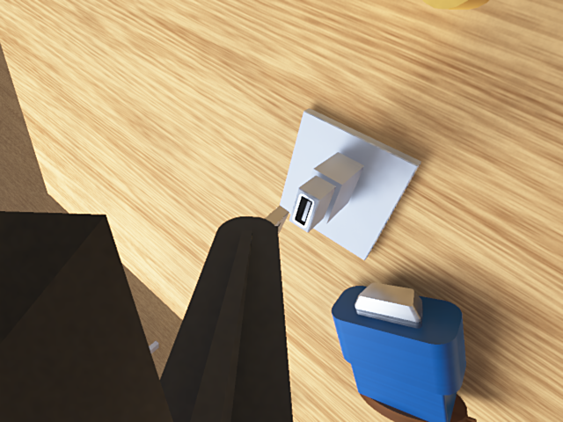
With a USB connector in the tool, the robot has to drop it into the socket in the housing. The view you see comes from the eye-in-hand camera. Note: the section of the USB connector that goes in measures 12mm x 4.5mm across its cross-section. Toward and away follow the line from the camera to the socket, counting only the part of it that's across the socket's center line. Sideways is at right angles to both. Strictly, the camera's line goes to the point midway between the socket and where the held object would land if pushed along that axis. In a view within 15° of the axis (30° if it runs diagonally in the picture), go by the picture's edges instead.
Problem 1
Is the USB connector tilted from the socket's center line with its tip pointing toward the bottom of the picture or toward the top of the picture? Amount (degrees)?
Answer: up, 3 deg

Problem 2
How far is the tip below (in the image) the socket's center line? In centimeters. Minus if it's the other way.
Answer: -0.32

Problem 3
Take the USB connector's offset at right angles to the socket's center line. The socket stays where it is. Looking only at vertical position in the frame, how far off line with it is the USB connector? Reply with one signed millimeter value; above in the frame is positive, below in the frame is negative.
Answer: +3.2 mm

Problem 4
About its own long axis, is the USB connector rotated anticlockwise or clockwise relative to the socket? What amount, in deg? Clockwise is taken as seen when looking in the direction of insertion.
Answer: clockwise, 7 deg

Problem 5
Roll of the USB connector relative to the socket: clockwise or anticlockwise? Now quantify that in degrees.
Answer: clockwise, 7 deg

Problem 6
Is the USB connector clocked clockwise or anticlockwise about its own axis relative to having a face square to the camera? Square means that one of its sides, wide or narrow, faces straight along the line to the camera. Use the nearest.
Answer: anticlockwise

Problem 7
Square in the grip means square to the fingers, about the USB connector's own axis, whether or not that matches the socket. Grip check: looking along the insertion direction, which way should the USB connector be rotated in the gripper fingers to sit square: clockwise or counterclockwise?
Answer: Counterclockwise

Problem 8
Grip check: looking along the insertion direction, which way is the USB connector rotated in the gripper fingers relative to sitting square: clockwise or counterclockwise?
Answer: Clockwise

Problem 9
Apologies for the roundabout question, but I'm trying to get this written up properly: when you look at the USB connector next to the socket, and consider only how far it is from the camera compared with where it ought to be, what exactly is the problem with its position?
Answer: It's too far from the camera

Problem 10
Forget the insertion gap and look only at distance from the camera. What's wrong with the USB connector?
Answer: Too far from the camera.
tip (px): (279, 219)
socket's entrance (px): (303, 211)
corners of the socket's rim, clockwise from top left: (301, 194), (313, 201), (304, 226), (293, 219)
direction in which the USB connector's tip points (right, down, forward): [0.52, -0.46, 0.73]
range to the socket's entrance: 12.2 cm
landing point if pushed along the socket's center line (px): (291, 210)
